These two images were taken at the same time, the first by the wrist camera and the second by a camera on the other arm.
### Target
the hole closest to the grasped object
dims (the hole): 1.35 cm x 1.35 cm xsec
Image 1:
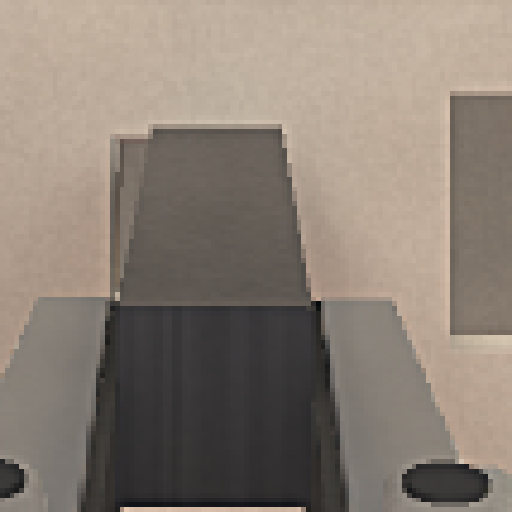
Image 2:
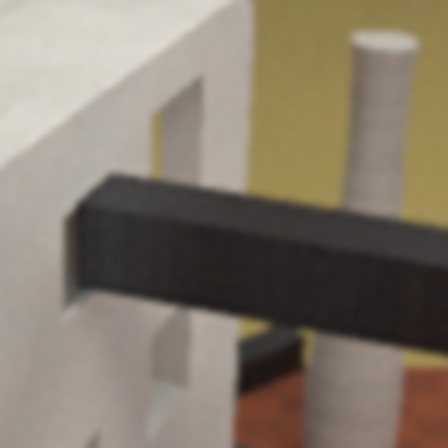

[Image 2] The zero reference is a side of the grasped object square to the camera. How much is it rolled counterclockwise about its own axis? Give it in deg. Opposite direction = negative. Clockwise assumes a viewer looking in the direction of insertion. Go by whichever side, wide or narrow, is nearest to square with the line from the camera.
25
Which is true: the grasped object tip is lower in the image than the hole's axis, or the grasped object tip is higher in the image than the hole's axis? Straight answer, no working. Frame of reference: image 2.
higher
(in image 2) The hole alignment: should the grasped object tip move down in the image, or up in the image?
down
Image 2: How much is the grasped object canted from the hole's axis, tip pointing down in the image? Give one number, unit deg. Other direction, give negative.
0
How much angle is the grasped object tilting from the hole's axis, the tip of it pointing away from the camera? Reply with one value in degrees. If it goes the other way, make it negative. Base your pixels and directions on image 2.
0
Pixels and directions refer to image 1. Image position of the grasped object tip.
(216, 194)
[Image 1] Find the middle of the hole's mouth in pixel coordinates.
(192, 219)
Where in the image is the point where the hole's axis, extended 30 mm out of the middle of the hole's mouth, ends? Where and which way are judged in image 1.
(188, 289)
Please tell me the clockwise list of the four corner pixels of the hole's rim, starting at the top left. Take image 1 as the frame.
(118, 142), (268, 144), (267, 296), (116, 295)
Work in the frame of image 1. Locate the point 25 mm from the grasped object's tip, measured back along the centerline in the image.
(215, 247)
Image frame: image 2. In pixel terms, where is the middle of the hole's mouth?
(86, 250)
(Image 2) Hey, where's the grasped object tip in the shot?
(93, 228)
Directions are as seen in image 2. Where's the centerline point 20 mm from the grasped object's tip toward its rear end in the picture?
(238, 254)
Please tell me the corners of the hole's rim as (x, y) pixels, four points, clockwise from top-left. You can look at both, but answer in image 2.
(64, 221), (106, 185), (105, 277), (65, 318)
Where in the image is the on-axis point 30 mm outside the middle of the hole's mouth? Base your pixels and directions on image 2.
(308, 290)
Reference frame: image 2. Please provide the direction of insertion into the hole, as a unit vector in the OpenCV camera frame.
[-0.94, -0.18, 0.29]
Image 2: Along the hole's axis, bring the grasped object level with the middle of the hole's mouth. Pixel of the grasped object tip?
(92, 228)
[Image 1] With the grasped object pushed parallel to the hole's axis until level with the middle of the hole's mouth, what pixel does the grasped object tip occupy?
(216, 193)
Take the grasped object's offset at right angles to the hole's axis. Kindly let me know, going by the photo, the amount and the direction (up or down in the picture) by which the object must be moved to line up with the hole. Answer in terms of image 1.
Down, 2.3 mm
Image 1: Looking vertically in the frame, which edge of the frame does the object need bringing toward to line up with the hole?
The bottom edge
